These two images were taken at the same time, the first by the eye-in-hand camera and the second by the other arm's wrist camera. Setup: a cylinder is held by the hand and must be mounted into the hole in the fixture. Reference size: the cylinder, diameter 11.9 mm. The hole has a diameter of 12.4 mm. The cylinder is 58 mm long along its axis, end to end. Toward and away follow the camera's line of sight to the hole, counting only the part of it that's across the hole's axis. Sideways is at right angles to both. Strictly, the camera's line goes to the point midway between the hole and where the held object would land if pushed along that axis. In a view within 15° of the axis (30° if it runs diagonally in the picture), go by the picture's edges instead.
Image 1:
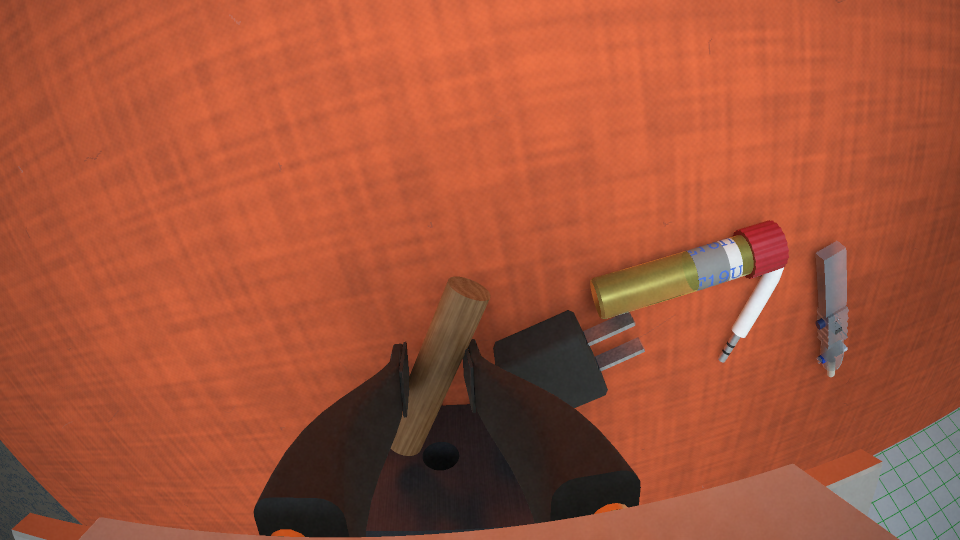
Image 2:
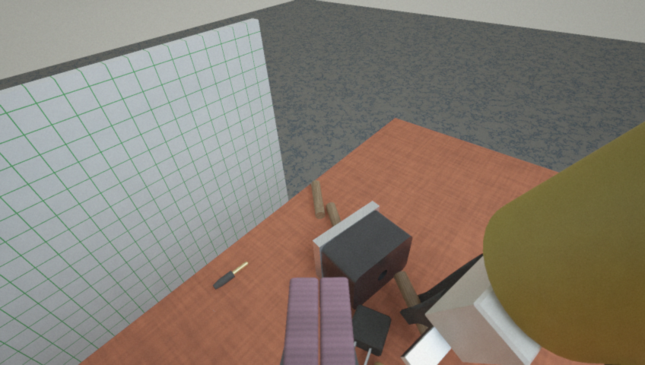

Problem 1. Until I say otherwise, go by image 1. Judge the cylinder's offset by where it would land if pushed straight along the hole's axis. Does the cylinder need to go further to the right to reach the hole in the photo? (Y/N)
Y

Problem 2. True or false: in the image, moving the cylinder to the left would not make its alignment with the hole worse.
False

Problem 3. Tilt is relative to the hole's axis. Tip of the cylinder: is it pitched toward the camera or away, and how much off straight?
Toward, 3.5°

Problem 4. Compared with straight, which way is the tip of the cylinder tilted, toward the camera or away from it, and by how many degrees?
Toward the camera, 3.5°

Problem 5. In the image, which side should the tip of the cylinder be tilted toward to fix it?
Right

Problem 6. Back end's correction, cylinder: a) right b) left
b
